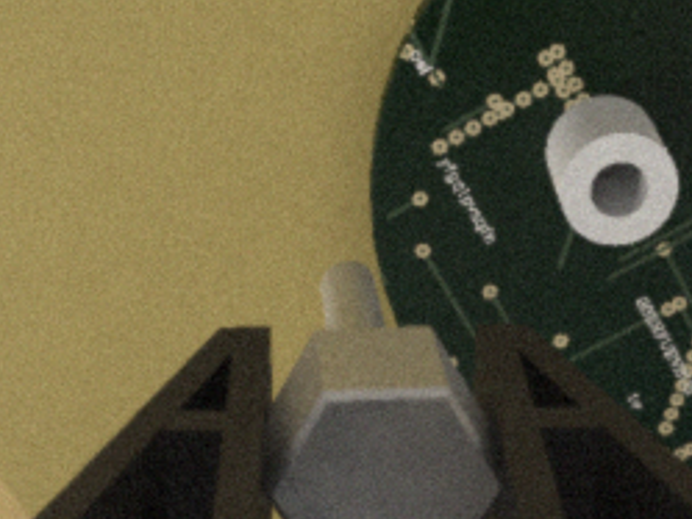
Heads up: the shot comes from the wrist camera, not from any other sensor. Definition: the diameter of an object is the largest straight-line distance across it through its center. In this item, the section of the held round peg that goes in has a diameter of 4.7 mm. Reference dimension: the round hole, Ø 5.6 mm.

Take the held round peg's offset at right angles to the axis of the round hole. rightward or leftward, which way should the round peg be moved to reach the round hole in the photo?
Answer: rightward
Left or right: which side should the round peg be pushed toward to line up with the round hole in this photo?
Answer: right
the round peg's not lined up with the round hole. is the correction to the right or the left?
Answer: to the right
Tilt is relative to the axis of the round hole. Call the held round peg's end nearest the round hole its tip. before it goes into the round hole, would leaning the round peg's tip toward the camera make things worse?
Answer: no
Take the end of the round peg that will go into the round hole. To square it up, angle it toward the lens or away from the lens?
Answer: Toward the lens
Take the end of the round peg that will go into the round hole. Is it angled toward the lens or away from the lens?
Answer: Away from the lens
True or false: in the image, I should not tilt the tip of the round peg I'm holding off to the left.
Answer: True
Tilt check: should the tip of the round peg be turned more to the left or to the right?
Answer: right
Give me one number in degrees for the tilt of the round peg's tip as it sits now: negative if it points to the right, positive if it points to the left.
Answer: +3.5°
